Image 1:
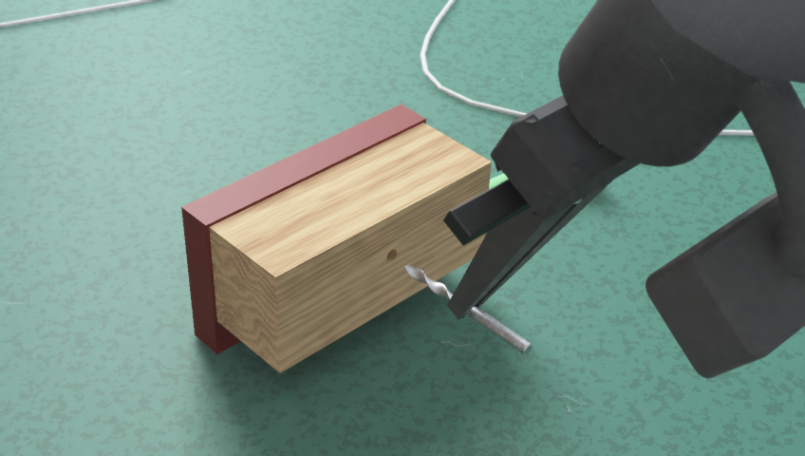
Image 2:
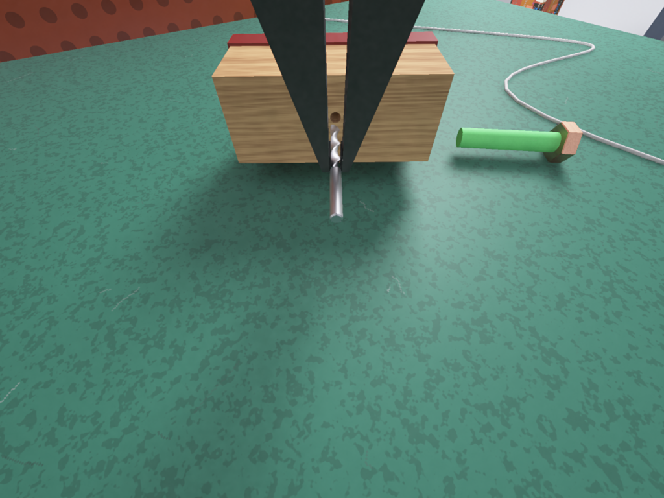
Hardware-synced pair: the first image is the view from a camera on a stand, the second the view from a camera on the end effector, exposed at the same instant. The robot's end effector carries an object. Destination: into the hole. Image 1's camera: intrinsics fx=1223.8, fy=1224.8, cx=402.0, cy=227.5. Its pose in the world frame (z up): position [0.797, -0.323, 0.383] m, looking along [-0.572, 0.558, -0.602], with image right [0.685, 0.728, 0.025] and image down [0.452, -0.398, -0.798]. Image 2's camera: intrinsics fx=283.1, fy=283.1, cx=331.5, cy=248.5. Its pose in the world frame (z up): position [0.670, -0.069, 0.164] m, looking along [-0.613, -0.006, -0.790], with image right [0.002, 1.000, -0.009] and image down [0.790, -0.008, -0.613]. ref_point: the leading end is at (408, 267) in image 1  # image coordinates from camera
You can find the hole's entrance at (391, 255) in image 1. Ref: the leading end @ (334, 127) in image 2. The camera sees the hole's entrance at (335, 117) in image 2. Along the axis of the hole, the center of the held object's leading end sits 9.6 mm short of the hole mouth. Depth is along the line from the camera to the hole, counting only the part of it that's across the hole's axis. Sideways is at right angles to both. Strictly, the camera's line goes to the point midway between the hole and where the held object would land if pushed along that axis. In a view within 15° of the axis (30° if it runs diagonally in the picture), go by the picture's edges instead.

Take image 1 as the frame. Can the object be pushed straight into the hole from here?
Yes. It's lined up and straight, so slide it straight in.
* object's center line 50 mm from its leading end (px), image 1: (504, 333)
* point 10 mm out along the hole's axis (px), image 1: (409, 267)
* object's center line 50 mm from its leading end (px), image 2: (336, 197)
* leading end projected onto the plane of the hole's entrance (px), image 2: (334, 117)
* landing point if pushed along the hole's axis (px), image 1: (391, 255)
